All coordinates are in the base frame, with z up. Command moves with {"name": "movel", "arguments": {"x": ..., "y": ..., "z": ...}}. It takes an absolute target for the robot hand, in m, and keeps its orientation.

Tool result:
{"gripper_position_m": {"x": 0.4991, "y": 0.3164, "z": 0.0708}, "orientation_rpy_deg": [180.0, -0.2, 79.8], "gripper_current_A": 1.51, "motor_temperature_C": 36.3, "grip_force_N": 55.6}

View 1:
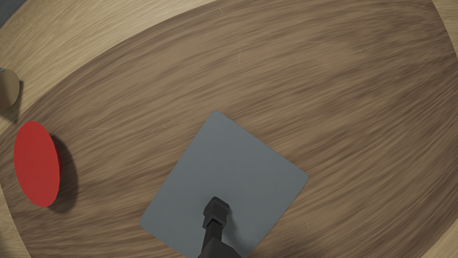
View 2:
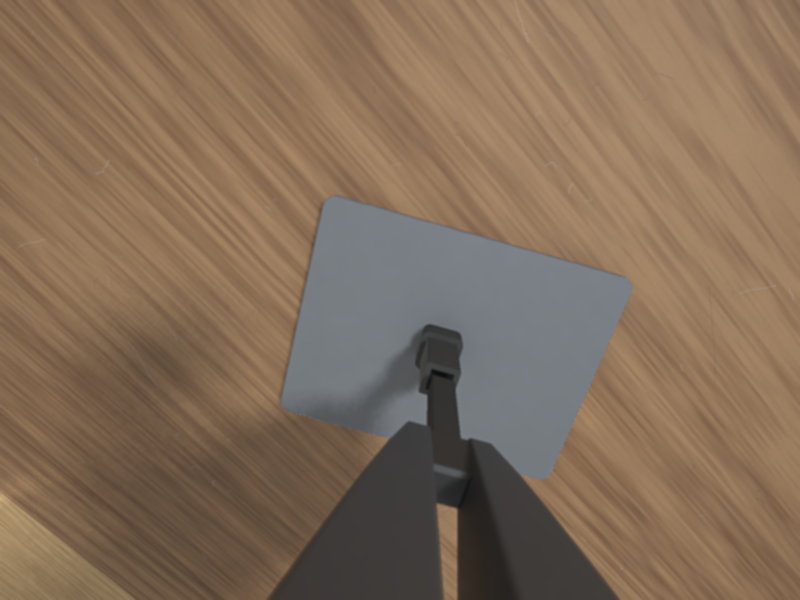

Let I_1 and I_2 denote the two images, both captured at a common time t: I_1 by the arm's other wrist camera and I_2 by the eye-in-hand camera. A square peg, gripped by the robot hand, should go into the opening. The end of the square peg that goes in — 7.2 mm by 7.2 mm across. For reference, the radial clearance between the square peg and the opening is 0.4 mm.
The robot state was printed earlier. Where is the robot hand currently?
{"x": 0.4991, "y": 0.3164, "z": 0.0708}

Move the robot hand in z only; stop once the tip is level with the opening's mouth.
{"name": "movel", "arguments": {"x": 0.4991, "y": 0.3164, "z": 0.0673}}
